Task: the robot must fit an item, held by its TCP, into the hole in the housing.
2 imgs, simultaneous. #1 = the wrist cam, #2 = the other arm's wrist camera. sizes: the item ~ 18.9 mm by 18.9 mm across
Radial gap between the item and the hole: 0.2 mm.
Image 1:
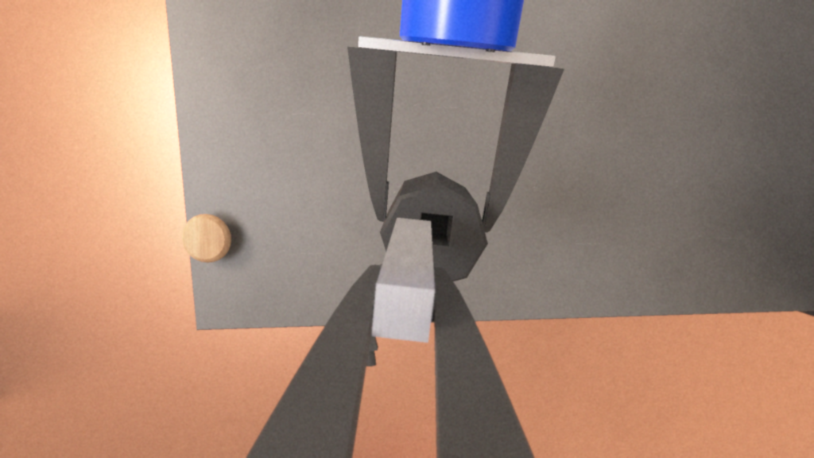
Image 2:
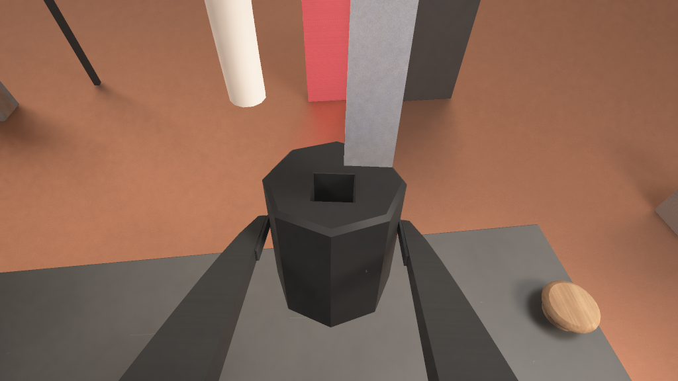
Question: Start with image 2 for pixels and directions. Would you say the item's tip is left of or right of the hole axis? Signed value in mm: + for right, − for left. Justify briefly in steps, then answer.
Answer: Tip at (367, 152), hole at (333, 186)
Gap along the axis ≈ 18.8 mm
Pushed straight in, it lands at (364, 187)
Its miss has a component of 31.1 px right
Scale that way ≈ 2.24 px/mm
Offset = 31.1 / 2.24 = 13.9 mm
=> +13.9
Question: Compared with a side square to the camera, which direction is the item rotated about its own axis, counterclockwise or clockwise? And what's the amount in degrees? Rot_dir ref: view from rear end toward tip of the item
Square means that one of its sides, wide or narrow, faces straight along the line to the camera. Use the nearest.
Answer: counterclockwise, 5°
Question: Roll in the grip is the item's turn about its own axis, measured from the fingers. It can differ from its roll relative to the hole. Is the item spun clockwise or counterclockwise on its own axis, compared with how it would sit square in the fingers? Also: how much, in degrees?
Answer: clockwise, 4°
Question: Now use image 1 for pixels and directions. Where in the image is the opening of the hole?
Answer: (435, 229)
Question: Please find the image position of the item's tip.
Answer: (412, 235)
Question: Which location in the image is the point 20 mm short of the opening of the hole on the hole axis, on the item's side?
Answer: (436, 238)
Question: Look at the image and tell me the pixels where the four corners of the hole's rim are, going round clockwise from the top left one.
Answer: (421, 212), (453, 216), (449, 246), (418, 243)
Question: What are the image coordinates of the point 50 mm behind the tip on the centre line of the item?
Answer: (408, 264)
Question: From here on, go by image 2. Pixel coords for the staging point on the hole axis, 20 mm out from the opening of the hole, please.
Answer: (333, 149)
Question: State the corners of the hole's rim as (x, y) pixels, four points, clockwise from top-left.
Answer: (313, 172), (354, 174), (354, 202), (309, 200)
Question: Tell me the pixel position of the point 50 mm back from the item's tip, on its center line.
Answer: (379, 21)
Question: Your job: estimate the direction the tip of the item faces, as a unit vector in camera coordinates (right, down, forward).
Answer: [-0.02, 0.75, 0.66]
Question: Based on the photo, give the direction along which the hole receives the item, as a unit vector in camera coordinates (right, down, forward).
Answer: [-0.02, 0.75, 0.66]
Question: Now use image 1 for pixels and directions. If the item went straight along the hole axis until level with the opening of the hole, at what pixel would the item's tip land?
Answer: (412, 227)
